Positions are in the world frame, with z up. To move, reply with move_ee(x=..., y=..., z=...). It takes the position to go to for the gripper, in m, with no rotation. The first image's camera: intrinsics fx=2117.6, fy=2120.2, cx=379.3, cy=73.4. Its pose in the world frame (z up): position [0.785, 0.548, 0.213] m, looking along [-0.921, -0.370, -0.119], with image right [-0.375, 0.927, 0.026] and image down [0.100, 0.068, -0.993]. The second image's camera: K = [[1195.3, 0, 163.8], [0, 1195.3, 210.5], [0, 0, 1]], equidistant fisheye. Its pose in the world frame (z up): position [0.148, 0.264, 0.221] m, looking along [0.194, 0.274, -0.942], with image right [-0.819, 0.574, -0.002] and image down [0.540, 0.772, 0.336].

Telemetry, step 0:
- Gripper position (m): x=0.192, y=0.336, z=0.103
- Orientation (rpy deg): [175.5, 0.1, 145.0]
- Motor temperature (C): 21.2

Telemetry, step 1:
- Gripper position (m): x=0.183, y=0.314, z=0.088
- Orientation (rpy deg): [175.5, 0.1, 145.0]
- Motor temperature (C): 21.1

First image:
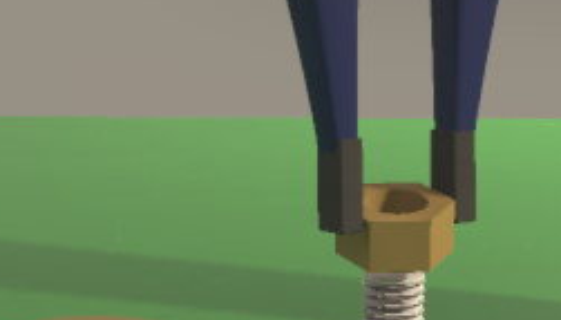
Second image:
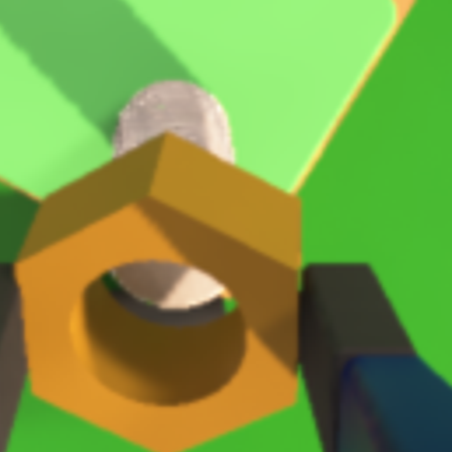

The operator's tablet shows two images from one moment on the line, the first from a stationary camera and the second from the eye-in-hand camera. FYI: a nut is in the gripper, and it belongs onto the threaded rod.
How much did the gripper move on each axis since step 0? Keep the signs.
x=-0.009, y=-0.022, z=-0.015
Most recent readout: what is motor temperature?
21.1 C
